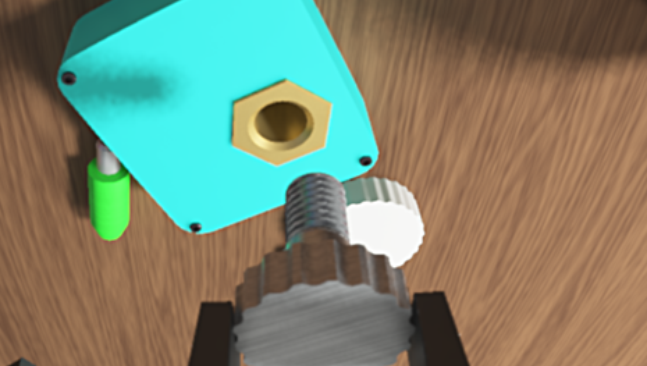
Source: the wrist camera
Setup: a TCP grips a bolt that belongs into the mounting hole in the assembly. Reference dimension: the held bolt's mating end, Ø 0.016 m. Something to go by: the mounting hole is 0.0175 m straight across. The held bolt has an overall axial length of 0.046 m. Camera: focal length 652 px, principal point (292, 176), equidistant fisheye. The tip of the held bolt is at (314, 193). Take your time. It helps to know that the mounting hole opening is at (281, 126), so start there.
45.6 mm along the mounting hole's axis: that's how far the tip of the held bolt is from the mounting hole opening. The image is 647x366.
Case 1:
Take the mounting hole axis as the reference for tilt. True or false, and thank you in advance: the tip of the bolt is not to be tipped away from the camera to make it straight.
True

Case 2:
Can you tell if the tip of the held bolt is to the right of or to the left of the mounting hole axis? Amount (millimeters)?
right, 6.8 mm

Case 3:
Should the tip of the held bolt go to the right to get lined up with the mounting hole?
no
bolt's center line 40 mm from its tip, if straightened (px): (335, 323)
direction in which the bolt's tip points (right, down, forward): [-0.02, -0.65, 0.76]

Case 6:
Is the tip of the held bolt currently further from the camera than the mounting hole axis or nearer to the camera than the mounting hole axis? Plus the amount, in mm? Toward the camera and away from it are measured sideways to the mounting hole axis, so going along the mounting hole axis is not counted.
nearer, 14.1 mm

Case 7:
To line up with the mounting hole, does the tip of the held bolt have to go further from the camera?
yes

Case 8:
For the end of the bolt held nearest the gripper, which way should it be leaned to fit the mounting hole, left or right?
right
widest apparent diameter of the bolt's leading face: 56 px
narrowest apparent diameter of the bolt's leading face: 41 px
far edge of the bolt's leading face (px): (316, 213)
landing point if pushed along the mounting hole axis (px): (297, 88)
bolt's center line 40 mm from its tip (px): (323, 318)
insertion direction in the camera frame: [-0.09, -0.69, 0.72]
